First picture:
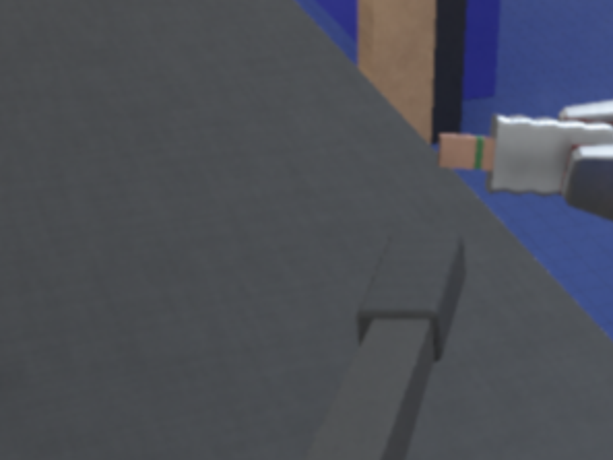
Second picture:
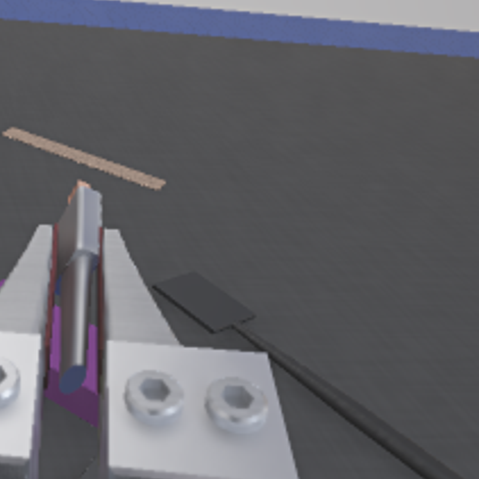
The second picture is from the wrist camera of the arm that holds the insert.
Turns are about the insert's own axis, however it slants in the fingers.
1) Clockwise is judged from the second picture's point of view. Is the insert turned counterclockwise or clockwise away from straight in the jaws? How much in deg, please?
23 degrees clockwise
